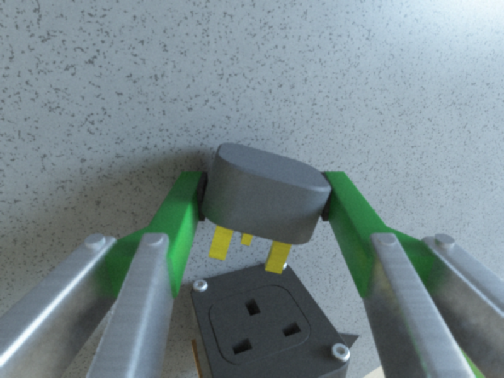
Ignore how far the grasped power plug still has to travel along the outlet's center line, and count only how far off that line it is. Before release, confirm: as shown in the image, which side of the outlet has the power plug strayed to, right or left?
Left
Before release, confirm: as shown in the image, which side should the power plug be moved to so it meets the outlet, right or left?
Right
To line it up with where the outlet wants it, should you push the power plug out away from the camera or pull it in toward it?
Pull in
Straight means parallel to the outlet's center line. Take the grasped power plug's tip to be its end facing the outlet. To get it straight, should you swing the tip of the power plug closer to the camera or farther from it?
farther
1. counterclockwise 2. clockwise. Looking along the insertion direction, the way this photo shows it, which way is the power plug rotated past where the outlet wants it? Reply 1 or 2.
2
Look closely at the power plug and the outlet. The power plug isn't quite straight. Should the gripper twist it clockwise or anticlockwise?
anticlockwise
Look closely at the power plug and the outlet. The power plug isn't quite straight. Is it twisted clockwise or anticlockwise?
clockwise
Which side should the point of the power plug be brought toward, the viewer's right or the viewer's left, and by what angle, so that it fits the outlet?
The viewer's right, 16°
